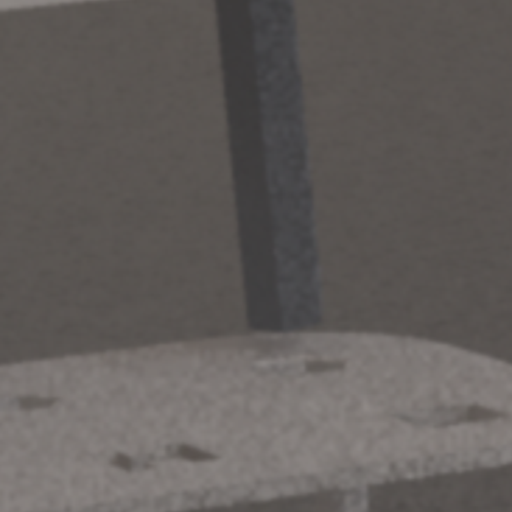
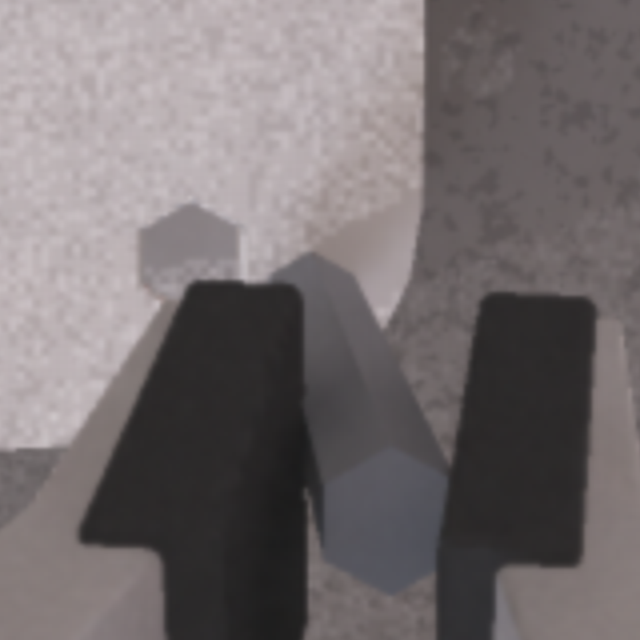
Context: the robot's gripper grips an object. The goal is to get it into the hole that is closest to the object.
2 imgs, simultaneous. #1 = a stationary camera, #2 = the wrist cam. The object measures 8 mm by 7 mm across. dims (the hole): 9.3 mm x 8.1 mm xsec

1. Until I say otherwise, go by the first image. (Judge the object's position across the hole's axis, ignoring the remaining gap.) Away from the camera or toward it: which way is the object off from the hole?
away
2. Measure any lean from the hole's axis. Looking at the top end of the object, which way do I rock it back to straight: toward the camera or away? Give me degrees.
Away from the camera, 10°
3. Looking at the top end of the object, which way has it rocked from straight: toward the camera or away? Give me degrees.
Toward the camera, 10°
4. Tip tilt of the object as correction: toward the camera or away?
As correction, the tip should be tilted 10° toward the camera.
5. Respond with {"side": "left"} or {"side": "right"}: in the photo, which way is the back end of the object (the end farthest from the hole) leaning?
{"side": "left"}
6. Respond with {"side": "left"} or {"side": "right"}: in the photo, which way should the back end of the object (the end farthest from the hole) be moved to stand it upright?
{"side": "right"}
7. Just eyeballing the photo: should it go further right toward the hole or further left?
It should go further right.
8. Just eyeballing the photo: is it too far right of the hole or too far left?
It's too far left.
